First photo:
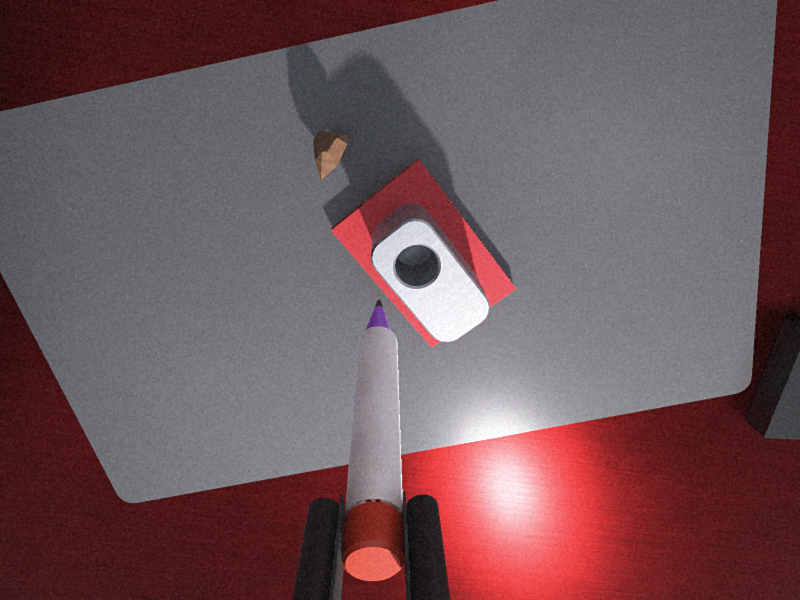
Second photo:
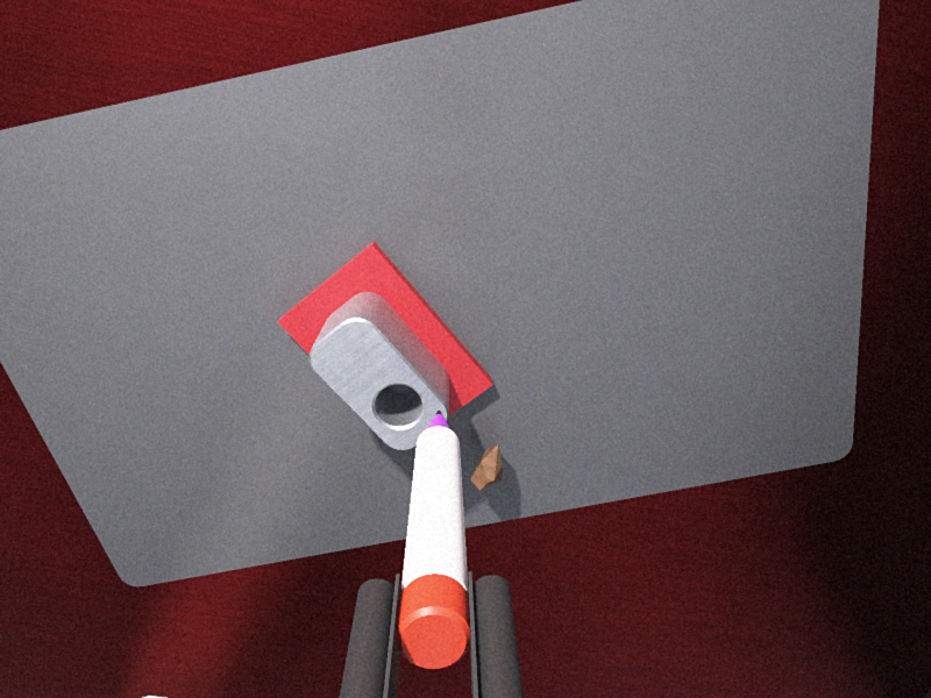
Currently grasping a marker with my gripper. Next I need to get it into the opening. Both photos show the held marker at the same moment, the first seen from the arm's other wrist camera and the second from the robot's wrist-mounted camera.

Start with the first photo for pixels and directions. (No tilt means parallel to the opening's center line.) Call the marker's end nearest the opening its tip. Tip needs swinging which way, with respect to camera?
Away from the camera.
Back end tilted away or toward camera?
away
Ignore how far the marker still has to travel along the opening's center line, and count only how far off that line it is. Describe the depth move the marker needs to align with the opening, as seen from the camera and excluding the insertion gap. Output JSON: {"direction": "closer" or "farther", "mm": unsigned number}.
{"direction": "closer", "mm": 7}
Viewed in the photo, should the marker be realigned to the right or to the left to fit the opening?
Right
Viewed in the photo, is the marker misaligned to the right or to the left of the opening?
Left
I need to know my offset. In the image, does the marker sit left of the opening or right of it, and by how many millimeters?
Left of it, 18 mm
